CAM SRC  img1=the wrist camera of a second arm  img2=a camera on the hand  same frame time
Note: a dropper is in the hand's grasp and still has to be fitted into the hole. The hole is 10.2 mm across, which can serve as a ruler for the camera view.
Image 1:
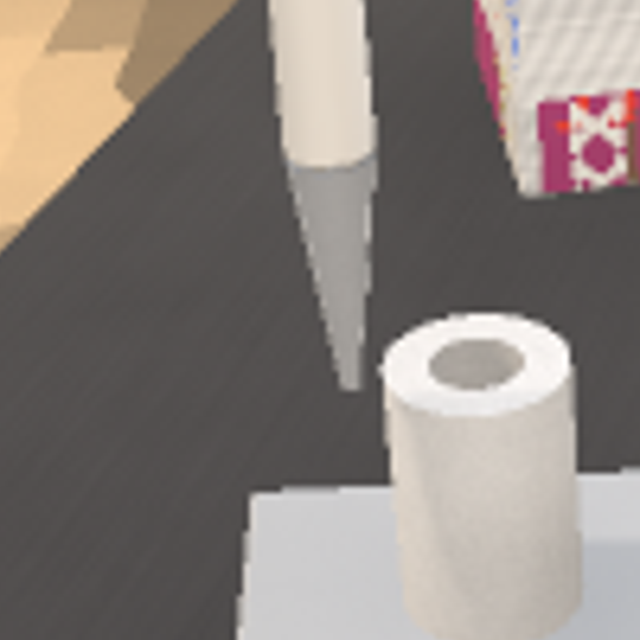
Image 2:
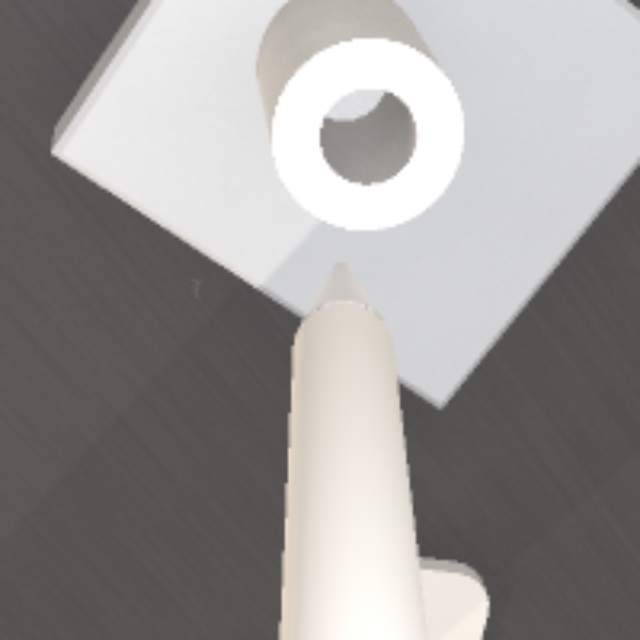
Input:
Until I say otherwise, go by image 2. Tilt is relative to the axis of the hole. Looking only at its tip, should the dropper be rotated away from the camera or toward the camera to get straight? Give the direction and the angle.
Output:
Toward the camera, 5°
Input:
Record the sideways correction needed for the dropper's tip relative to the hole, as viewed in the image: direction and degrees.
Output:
Left, 4°
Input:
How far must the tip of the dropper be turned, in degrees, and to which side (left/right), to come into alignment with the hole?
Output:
4 degrees, left
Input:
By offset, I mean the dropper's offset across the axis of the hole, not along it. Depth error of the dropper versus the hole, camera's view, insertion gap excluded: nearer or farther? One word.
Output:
farther
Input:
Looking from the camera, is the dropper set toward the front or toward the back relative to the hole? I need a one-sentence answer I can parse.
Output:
It is set toward the back.
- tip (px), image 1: (351, 387)
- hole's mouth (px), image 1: (475, 363)
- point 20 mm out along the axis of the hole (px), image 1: (463, 197)
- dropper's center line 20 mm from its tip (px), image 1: (335, 209)
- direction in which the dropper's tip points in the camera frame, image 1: [0.09, 0.95, 0.29]
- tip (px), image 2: (340, 270)
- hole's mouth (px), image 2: (368, 136)
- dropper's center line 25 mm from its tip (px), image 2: (343, 345)
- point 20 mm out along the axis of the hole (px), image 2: (392, 195)
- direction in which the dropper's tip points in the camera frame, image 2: [-0.04, -0.43, 0.90]
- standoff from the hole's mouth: 2 mm
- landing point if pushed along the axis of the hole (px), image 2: (339, 265)
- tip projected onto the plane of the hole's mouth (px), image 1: (353, 400)
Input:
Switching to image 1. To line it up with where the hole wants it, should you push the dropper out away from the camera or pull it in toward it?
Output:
Push out
